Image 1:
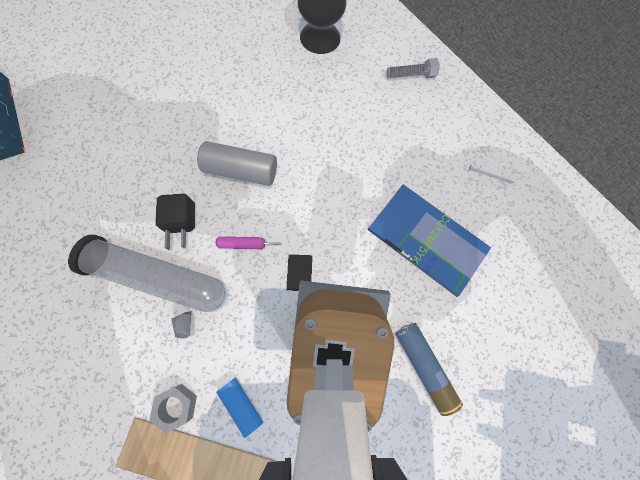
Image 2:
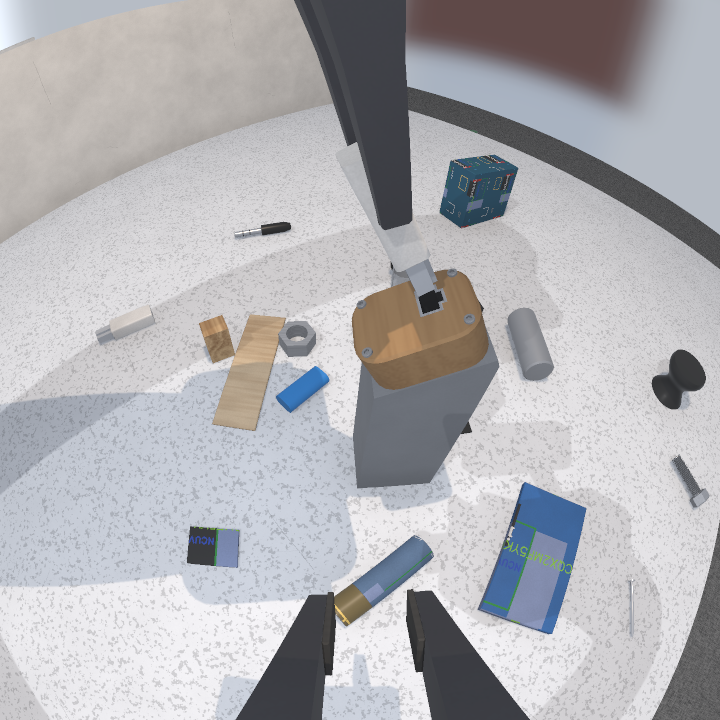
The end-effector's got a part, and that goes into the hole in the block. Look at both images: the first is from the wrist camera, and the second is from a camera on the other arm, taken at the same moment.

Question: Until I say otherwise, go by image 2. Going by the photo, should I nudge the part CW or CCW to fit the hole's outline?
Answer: Nudge it 8.2° CW.

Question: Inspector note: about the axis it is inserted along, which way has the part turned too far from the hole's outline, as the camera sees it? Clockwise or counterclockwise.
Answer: counterclockwise

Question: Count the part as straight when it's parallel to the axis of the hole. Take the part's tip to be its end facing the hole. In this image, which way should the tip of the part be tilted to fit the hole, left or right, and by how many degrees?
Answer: Left, 1.6 degrees

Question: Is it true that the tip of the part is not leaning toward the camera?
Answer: No
